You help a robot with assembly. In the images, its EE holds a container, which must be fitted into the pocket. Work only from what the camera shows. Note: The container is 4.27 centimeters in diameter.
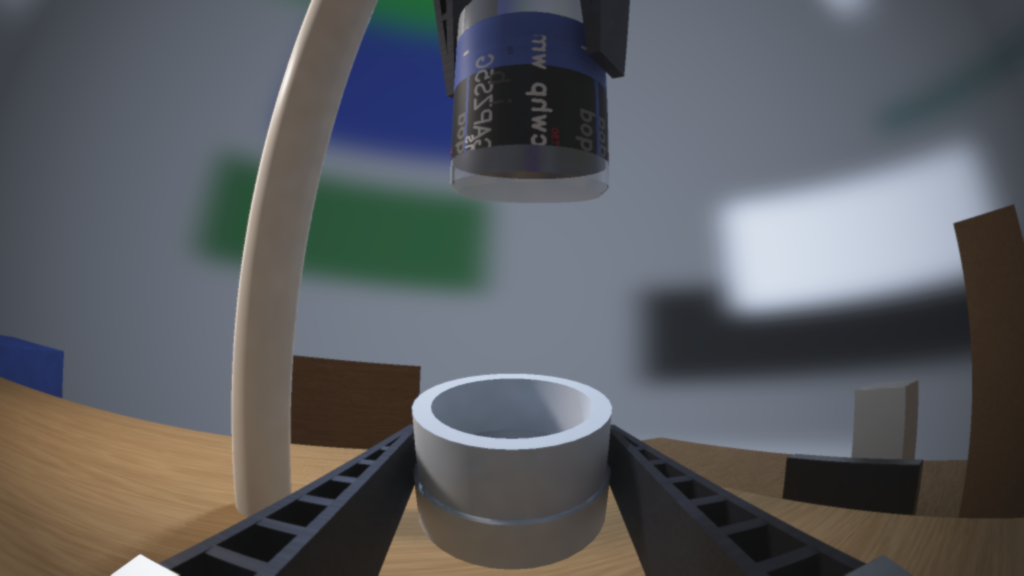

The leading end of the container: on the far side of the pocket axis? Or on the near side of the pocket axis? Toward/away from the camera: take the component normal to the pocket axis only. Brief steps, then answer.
Leading end at (529, 194), pocket at (512, 403)
Gap along the axis ≈ 62.8 mm
Pushed straight in, it lands at (528, 417)
Its miss has a component of 14.1 px to the near side
Scale that way ≈ 1.25 px/mm
Offset = 14.1 / 1.25 = 11.3 mm
So: near side
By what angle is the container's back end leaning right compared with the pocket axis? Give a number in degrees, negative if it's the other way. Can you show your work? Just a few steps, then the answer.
Leading end at (529, 194)
50 mm back along its center line: (530, 33)
If it were straight, that would be at (527, 34)
The difference has a component of 2.9 px right
At about 3.39 px/mm, that's 2.9 / 3.39 = 0.9 mm
Its back end leans asin(0.9 / 50) = 1° that way, so its leading end points left
So: 1
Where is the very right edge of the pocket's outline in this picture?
(591, 402)
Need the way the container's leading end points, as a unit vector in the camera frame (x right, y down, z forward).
[-0.02, 1.00, 0.09]
